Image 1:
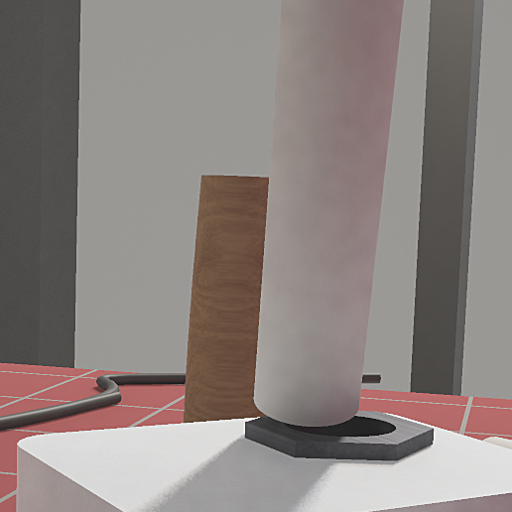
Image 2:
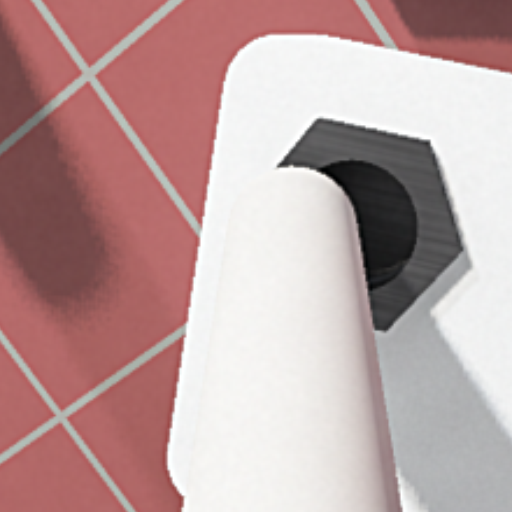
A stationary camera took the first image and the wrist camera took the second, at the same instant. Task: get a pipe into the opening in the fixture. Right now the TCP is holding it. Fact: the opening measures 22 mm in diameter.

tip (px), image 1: (306, 401)
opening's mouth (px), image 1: (339, 425)
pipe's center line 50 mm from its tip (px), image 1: (328, 158)
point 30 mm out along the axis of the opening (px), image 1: (346, 271)
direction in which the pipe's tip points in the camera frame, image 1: [-0.07, 0.92, 0.39]
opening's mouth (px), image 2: (351, 227)
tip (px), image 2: (292, 230)
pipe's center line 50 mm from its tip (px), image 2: (292, 359)
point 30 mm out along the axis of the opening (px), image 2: (311, 261)
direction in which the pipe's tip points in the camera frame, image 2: [-0.01, -0.47, 0.88]
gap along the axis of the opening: 3.2 mm
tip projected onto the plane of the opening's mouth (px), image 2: (296, 227)
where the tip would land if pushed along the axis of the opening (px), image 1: (305, 417)

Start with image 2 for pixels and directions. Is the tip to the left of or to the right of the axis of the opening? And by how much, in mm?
left, 9.4 mm

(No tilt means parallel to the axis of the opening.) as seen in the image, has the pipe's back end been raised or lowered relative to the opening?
it's been lowered.

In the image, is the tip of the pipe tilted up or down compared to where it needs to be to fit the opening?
up

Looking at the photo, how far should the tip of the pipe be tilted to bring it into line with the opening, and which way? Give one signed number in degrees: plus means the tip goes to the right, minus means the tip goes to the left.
13.4°

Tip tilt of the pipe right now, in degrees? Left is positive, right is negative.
+13.4°

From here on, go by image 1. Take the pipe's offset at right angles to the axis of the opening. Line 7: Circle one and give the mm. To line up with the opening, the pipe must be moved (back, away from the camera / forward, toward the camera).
Forward, toward the camera, 6.4 mm

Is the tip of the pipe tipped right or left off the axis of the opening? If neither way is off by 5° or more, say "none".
none

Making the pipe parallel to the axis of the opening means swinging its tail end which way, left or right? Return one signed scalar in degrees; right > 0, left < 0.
-2.7

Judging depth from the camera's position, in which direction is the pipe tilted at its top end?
Toward the camera's position

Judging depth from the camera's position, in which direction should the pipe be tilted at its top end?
Away from the camera's position
